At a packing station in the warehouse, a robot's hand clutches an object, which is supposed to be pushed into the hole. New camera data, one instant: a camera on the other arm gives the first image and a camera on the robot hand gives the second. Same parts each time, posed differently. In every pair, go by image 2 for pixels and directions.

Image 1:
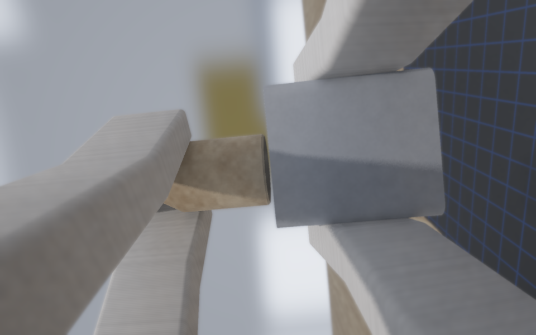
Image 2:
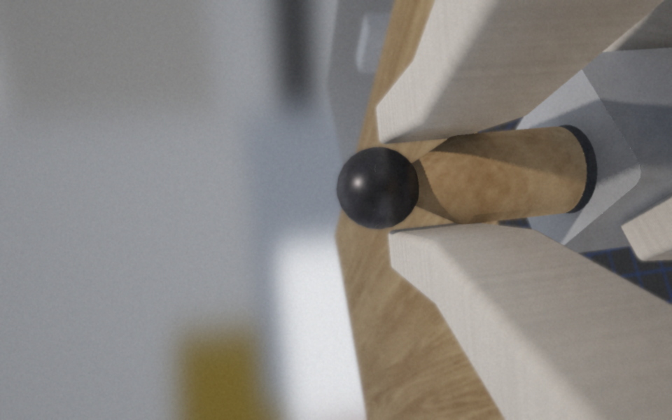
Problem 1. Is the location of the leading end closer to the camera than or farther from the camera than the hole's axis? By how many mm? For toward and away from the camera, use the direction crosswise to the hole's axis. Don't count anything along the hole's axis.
0 mm
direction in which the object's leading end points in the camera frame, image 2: [0.99, -0.10, 0.13]

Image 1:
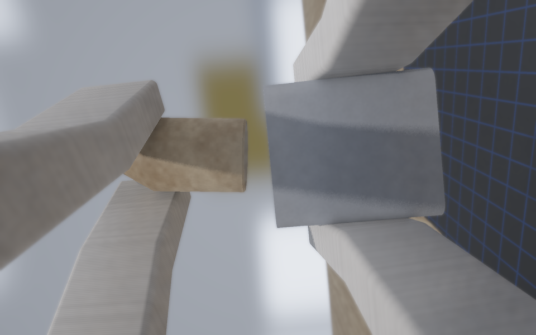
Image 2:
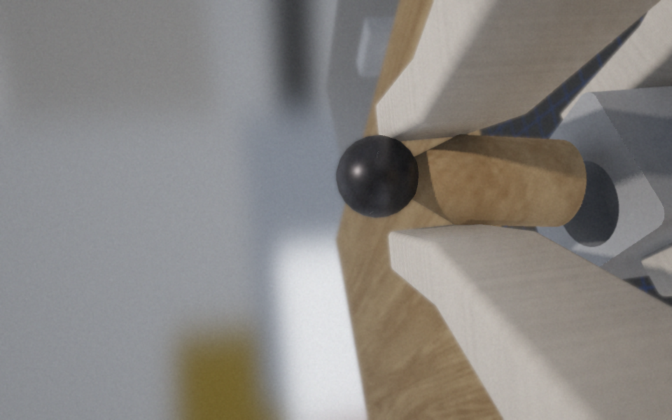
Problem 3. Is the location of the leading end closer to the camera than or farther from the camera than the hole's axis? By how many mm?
1 mm closer
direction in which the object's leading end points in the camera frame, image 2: [0.99, 0.03, 0.14]
